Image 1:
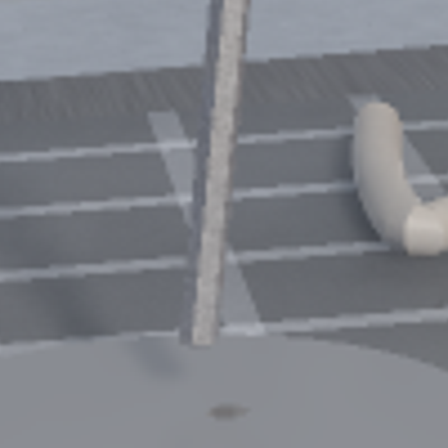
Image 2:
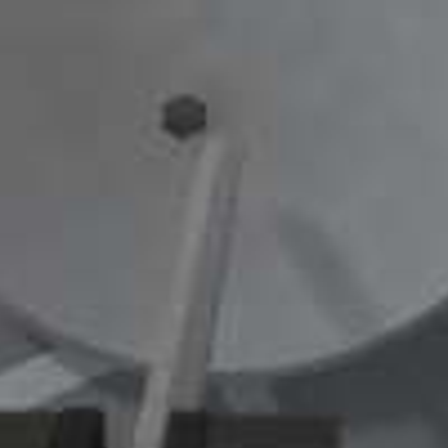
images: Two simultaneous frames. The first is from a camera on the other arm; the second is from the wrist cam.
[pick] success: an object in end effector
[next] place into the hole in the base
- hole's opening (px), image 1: [227, 411]
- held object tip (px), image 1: [198, 343]
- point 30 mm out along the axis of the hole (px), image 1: [212, 123]
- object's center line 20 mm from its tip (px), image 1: [216, 149]
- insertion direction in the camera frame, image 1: [0.06, 0.91, 0.41]
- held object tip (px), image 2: [224, 150]
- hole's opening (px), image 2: [184, 117]
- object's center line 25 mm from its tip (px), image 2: [204, 249]
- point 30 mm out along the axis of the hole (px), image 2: [196, 193]
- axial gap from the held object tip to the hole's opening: 6.7 mm
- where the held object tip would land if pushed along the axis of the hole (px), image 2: [221, 134]
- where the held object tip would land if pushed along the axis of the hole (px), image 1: [201, 404]

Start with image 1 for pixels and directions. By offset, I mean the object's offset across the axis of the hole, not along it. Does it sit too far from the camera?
Yes.

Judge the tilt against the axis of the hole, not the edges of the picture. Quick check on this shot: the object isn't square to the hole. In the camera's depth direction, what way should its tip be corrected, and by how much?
Away from the camera, 3°

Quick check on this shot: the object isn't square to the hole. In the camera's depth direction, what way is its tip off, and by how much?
Toward the camera, 3°

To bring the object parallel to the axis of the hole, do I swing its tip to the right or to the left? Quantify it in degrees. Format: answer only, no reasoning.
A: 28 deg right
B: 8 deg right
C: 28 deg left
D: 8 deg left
B

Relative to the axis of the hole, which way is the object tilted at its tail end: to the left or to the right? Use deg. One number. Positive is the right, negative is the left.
8

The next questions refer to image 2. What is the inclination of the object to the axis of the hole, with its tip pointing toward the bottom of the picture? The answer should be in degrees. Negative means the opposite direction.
-6

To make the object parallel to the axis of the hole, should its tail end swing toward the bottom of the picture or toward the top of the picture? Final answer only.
up

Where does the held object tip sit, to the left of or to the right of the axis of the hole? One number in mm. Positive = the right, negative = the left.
3.4
